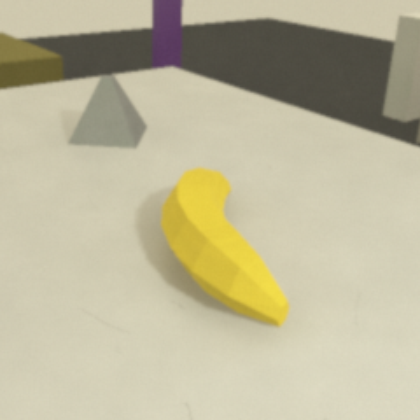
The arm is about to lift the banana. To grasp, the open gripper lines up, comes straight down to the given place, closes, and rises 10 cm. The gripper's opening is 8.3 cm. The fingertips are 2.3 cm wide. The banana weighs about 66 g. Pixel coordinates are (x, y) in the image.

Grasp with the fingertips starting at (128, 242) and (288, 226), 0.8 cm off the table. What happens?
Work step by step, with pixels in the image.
Way in: clear.
The fingers overlap it by 2.0 cm from their tips.
Width at the pads: 3.3 cm
Once gripped, the pads press on it about 5° from head-on.
Weight: about 66 g
Center of mass: (206, 225), 0.6 cm horizontally from the middle of where it's gripped
The pads can hold that.
Answer: It's held firmly, and lifts cleanly.
